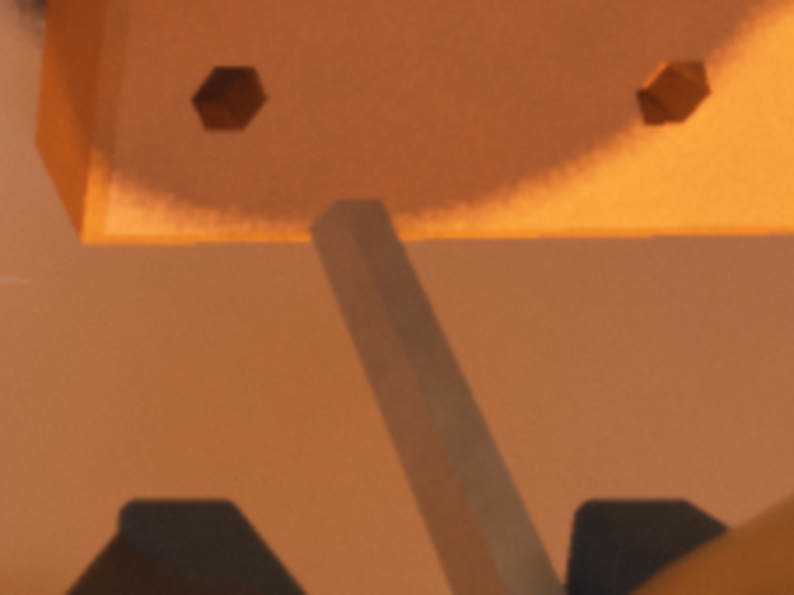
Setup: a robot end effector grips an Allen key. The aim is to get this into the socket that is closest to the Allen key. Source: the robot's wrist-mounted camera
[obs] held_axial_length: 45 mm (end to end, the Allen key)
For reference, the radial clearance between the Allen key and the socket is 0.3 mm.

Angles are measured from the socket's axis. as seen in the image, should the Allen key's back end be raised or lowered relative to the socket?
it should be raised.

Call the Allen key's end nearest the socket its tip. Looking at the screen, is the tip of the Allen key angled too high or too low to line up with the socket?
Too high

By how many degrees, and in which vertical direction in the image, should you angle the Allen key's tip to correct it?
11° down

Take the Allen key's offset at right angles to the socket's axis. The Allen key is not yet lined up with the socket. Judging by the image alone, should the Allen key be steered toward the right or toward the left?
Toward the left

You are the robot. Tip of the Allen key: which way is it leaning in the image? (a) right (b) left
a

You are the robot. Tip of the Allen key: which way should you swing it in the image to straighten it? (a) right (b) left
b

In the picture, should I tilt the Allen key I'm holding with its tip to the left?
Yes
